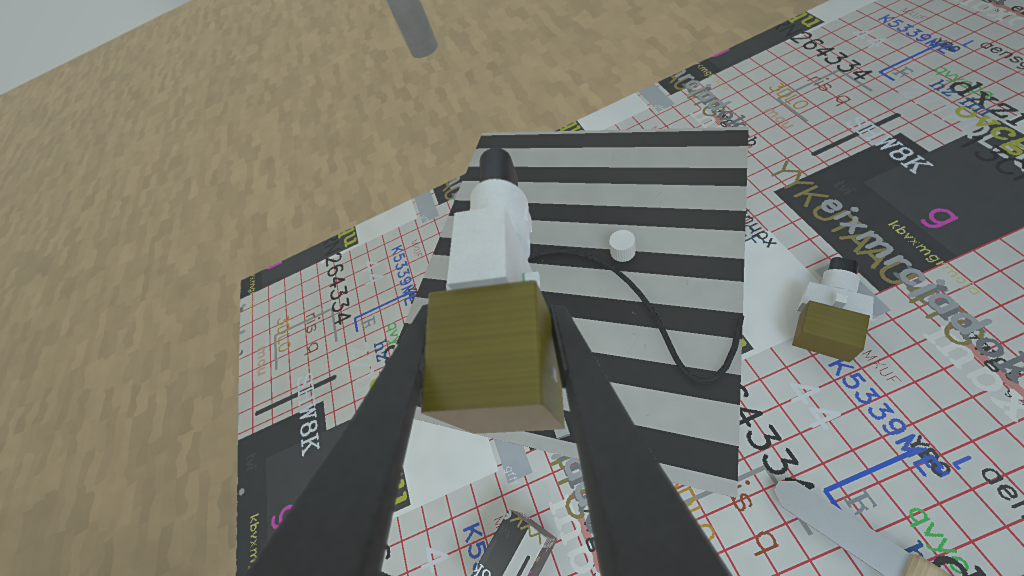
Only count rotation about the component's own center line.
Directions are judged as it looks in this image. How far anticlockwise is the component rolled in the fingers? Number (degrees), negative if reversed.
16
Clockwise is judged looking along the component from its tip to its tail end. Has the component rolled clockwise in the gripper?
yes
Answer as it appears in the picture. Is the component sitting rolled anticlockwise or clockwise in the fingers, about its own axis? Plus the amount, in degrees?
16° anticlockwise
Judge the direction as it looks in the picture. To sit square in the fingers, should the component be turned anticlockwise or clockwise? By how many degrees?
16° clockwise
